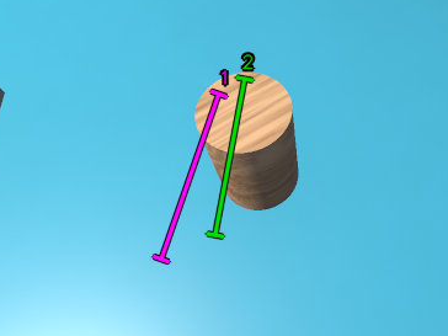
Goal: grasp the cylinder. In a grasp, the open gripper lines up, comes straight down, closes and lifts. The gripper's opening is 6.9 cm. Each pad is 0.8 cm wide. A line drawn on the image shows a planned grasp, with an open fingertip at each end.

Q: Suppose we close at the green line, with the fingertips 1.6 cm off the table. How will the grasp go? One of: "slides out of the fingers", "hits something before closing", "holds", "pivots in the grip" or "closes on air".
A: holds
